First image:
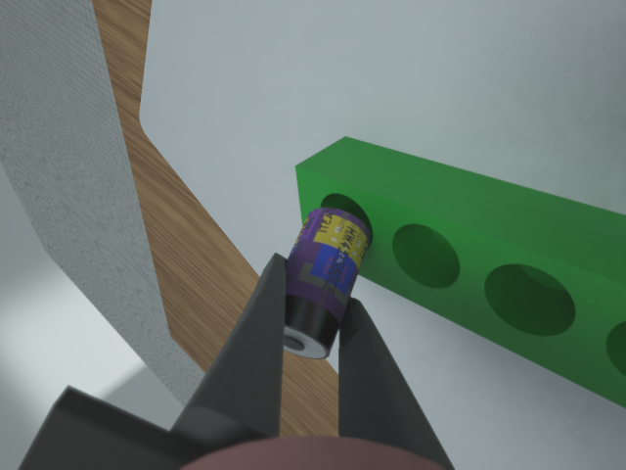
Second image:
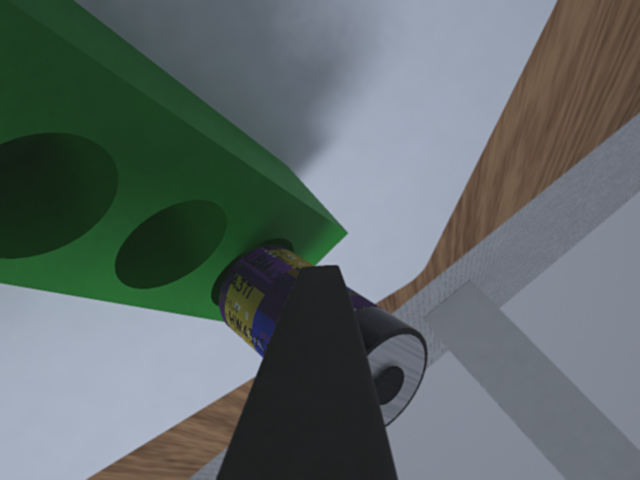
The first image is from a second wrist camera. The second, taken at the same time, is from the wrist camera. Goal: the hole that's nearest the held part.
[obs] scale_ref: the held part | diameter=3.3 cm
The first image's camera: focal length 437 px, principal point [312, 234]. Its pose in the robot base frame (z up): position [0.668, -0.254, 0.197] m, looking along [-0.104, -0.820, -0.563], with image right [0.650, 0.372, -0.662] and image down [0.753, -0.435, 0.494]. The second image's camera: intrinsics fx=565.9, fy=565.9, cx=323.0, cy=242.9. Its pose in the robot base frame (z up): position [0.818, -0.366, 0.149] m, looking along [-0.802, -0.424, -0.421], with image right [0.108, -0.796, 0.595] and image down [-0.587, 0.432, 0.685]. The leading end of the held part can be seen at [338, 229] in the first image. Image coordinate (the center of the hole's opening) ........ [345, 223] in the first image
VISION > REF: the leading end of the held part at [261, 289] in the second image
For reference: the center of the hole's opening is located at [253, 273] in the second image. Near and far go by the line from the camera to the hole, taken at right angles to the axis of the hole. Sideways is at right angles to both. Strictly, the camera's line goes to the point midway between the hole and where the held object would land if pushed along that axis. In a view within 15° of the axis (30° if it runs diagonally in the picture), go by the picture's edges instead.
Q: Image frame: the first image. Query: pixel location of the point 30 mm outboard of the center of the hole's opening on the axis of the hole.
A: [305, 254]
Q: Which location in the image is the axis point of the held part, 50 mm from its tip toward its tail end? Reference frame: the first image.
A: [301, 318]
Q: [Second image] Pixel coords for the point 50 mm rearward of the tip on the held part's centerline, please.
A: [358, 363]
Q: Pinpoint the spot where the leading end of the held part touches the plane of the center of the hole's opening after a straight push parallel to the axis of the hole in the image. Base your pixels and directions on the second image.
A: [250, 275]
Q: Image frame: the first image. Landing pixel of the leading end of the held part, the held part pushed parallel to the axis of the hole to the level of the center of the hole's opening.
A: [346, 222]
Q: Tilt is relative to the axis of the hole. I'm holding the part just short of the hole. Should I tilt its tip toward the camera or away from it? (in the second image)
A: Toward the camera.
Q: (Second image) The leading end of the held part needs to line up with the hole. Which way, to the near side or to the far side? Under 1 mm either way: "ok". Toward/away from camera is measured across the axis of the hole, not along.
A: ok
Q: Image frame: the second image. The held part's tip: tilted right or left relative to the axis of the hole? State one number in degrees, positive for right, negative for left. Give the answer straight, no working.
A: -10
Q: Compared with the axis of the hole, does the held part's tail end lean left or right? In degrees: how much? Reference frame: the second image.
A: right, 10 degrees
